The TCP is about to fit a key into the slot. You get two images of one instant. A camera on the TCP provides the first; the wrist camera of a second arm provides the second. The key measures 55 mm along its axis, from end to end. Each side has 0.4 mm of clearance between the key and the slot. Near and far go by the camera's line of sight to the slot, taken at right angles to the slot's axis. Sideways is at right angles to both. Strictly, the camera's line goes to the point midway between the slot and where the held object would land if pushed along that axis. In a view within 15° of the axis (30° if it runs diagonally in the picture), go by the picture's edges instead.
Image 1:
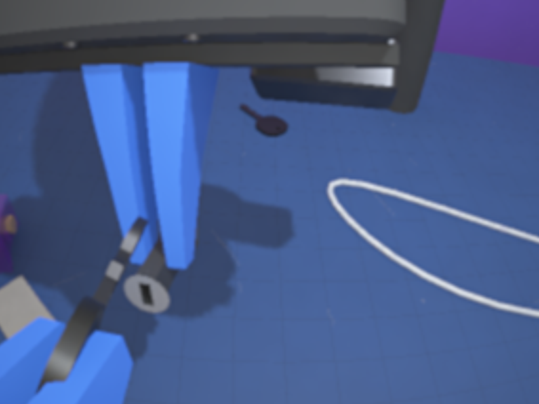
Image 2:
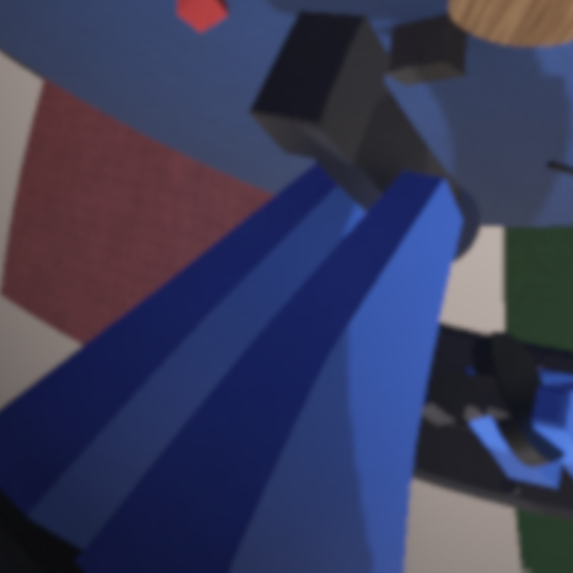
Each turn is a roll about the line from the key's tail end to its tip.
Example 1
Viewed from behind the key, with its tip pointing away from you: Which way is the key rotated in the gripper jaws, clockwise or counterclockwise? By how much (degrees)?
clockwise, 29.7°
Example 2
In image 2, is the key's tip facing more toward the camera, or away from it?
toward
